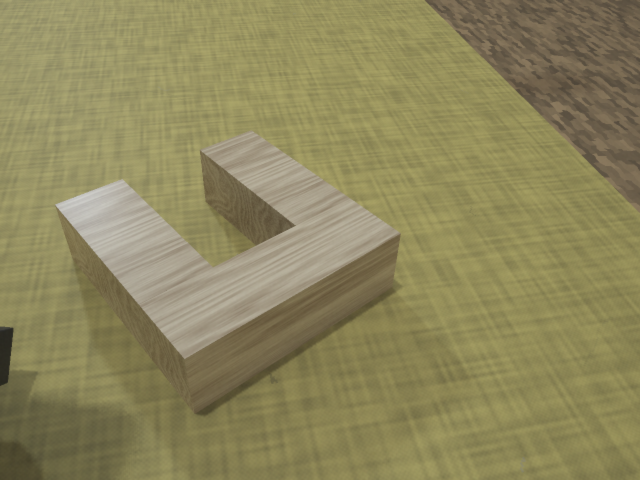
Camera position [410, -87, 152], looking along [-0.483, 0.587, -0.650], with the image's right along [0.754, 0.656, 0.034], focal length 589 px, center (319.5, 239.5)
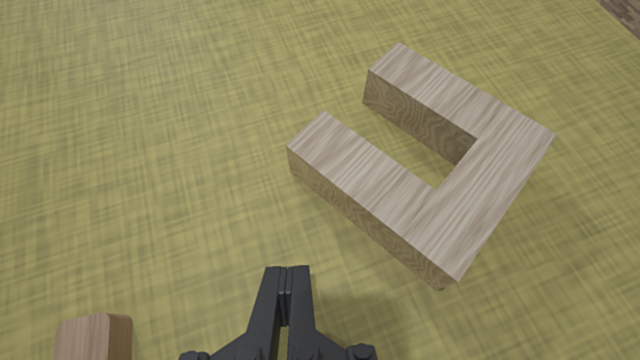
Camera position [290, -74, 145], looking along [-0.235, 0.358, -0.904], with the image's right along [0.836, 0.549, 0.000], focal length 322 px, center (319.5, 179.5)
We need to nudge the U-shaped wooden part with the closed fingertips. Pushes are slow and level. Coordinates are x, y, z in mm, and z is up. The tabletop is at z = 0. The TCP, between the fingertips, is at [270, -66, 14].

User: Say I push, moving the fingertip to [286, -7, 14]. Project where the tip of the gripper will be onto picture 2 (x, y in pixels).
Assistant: [395, 186]

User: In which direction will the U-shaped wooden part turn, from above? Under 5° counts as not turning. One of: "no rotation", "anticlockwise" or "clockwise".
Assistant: no rotation

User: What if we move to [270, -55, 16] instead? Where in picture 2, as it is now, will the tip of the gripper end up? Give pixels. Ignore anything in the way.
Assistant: [304, 258]
